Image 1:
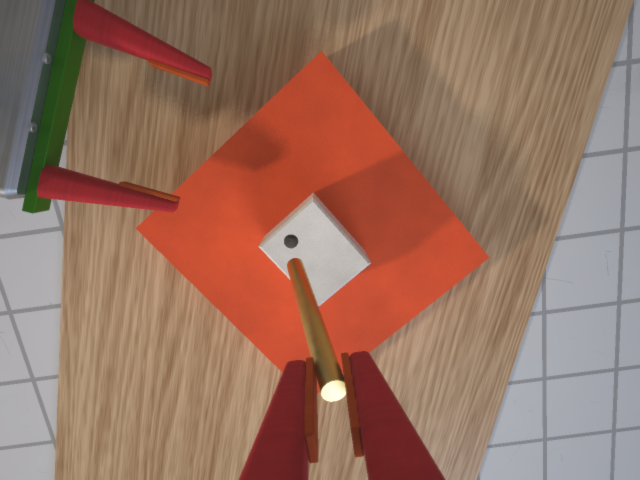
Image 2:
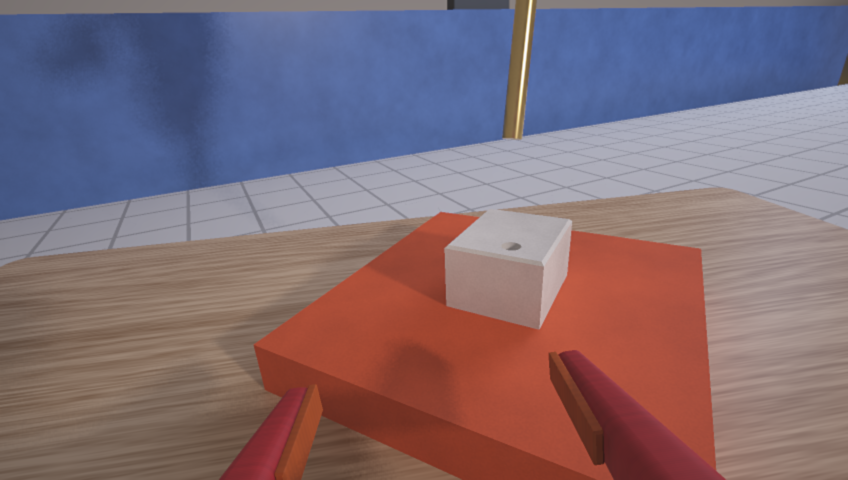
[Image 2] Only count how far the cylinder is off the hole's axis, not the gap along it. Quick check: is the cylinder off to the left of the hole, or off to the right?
It's off to the left.

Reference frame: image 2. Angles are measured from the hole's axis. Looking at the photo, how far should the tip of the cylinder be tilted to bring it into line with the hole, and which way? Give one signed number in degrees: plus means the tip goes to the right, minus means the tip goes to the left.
4°

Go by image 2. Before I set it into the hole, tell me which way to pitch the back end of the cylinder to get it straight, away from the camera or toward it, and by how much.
Toward the camera by 15°

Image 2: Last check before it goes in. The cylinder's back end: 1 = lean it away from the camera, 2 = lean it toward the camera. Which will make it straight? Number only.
2

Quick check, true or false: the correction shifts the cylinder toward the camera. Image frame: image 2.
True

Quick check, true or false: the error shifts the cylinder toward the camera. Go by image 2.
False

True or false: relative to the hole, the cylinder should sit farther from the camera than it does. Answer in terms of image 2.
False
